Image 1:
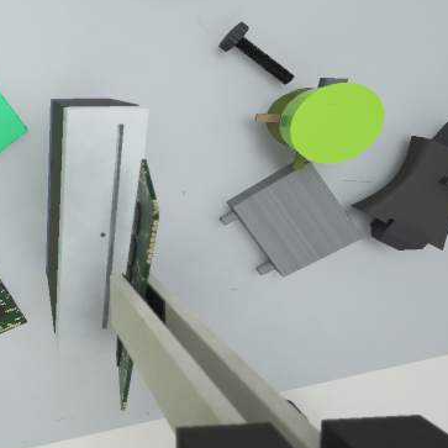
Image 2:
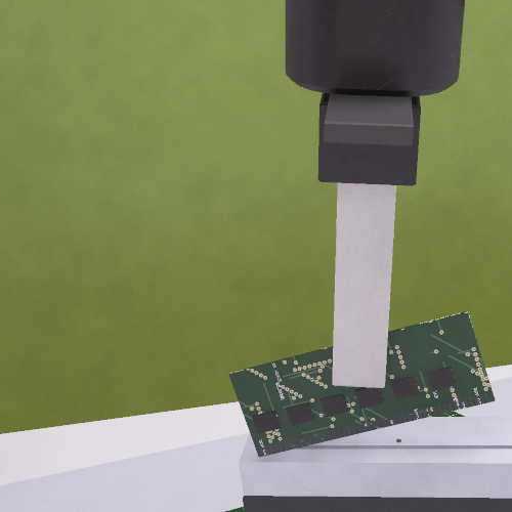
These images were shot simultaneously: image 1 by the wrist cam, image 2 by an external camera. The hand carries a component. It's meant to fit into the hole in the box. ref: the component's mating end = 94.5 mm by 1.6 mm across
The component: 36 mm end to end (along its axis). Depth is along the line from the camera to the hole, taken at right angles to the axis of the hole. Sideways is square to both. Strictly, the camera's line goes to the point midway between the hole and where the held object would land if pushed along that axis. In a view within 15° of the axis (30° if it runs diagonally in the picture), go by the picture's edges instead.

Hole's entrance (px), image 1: x=112, y=234
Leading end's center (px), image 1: x=129, y=263
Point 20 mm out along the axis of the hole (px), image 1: x=122, y=253
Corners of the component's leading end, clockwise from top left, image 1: x=140, y=164, x=145, y=165, x=120, y=337, x=117, y=337
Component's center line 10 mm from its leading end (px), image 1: x=131, y=279
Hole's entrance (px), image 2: x=398, y=447
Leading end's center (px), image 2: x=373, y=429
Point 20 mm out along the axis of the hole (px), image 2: x=394, y=402
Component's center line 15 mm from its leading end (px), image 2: x=361, y=393
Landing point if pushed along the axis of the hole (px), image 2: x=376, y=454
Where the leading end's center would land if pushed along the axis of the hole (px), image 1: x=122, y=252
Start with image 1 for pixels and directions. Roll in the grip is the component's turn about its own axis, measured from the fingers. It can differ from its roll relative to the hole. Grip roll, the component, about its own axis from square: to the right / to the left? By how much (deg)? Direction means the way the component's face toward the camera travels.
Right, 1 deg
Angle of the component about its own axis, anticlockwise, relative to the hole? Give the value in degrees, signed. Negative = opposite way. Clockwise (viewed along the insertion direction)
1
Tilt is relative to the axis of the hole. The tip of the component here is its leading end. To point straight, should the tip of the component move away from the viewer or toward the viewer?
away
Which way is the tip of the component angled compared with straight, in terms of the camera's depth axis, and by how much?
Toward the camera, 8°
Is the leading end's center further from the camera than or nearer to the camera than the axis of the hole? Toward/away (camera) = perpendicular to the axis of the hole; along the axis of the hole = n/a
Further
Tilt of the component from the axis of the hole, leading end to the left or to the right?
Right
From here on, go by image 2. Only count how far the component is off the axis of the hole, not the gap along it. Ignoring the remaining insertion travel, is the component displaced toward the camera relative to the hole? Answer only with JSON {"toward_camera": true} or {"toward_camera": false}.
{"toward_camera": true}
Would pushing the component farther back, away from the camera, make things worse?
No
